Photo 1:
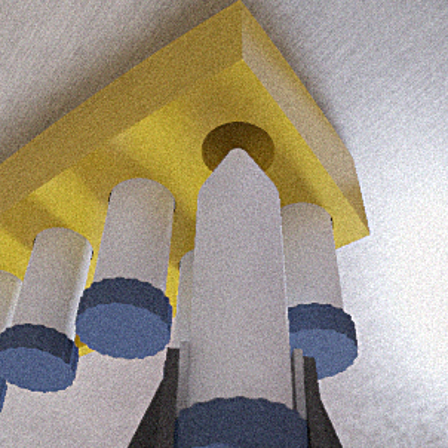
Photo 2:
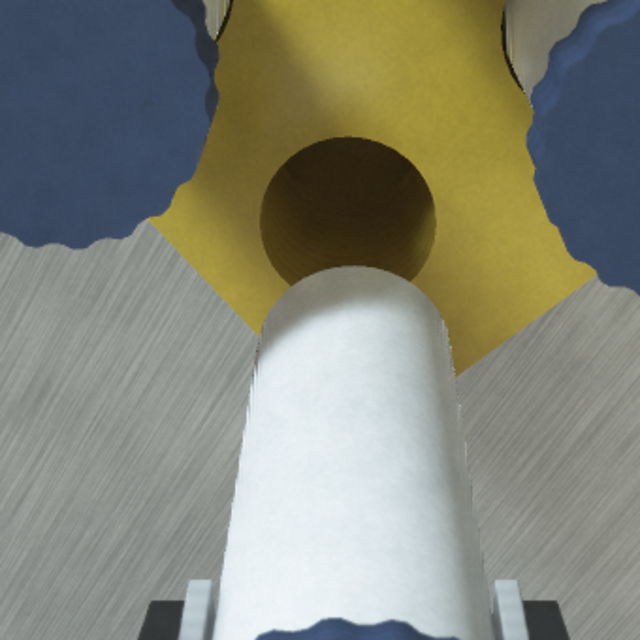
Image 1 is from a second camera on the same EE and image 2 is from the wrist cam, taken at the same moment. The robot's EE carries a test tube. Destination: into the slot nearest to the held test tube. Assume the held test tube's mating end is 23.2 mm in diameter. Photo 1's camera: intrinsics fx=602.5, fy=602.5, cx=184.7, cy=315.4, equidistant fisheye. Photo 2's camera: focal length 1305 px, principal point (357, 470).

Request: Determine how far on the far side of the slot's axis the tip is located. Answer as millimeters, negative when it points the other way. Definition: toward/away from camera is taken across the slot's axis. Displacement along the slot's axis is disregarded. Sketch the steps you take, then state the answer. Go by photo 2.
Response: Photo 2: tip at (353, 290), slot at (348, 224)
Photo 1: tip at (237, 156), slot at (238, 152)
Let g be the gap along the axis, d the offset away from photo 2's camera, and s the offset to the right in photo 2
s ≈ 0.8 mm
In photo 2 it looks 8.7 mm out along the axis: 0.33 g + 0.94 d - 0.01 s = 8.7
In photo 1 it looks 1.3 mm out along the axis: 0.6 g - 0.79 d - 0.09 s = 1.3
Solving: g = 9.9 mm, d = 5.8 mm
Answer: 5.8
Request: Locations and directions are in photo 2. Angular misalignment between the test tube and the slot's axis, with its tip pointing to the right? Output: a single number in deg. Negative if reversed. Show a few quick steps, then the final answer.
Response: Tip at (353, 290)
50 mm back along its center line: (353, 480)
If it were straight, that would be at (355, 479)
The difference has a component of 1.3 px to the left
At about 9.96 px/mm, that's 1.3 / 9.96 = 0.1 mm
Its rear end leans asin(0.1 / 50) = 0° that way
Answer: 0
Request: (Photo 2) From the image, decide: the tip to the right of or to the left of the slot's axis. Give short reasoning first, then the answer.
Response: Tip at (353, 290), slot at (348, 224)
Gap along the axis ≈ 9.8 mm
Pushed straight in, it lands at (353, 264)
Its miss has a component of 5.5 px to the right
Scale that way ≈ 7.2 px/mm
Offset = 5.5 / 7.2 = 0.8 mm
Answer: Right
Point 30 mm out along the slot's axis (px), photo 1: (238, 213)
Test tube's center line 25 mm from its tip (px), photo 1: (238, 210)
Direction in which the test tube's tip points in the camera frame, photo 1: [0.05, -0.79, 0.61]
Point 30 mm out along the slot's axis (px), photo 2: (347, 309)
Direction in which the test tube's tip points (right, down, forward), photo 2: [0.00, -0.50, 0.87]
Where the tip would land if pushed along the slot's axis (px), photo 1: (237, 137)
